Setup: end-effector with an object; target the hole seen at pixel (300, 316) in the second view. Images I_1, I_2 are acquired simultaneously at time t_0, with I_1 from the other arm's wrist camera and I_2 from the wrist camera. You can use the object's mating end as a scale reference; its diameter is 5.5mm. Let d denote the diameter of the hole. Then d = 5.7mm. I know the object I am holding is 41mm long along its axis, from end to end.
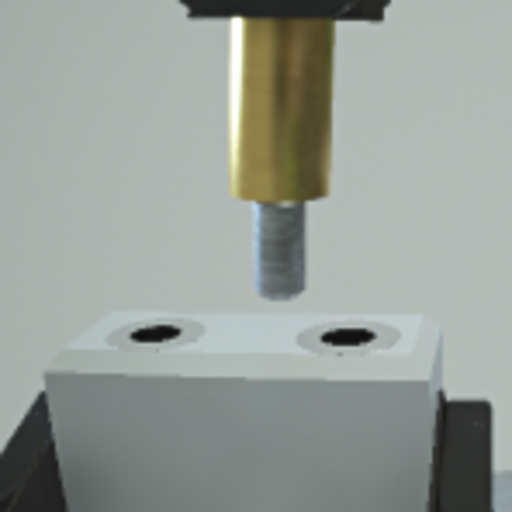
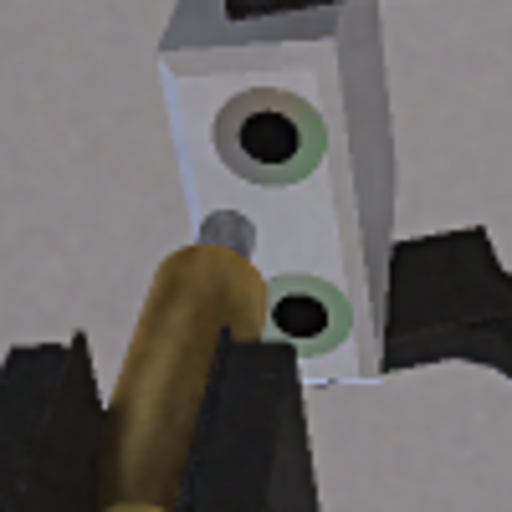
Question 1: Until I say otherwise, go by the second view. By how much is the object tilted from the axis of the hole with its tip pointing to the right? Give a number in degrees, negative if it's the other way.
+1
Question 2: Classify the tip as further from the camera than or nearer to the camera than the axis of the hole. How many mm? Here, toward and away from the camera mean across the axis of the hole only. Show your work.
The second view: tip at (229, 230), hole at (300, 316)
The first view: tip at (280, 295), hole at (155, 334)
Let g be the gap along the axis, d the offset away from the second view's camera, and s the offset to the right in the second view
s ≈ -8.4 mm
In the second view it looks -6.9 mm out along the axis: 0.62 g + 0.78 d + 0.04 s = -6.9
In the first view it looks 2.6 mm out along the axis: 0.95 g + 0.2 d - 0.23 s = 2.6
Solving: g = 3.0 mm, d = -10.8 mm
=> Nearer, 10.8 mm
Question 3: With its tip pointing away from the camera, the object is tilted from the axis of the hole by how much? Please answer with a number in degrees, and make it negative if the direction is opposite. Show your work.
If it were straight, the object would be seen about 36° from end-on
It's seen about 33° from end-on
Its back end leans 36 - 33 = 3° nearer to the camera, so its tip points further from the camera
=> +3
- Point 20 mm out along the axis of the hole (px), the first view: (139, 144)
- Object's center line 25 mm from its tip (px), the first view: (282, 56)
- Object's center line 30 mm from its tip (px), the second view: (170, 435)
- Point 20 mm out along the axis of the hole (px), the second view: (279, 453)
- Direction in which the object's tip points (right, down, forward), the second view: [-0.02, -0.51, 0.86]
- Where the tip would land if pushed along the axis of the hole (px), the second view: (233, 213)
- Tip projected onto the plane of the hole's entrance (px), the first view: (281, 322)
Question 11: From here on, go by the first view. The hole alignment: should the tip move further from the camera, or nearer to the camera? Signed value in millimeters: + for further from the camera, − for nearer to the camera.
-0.3
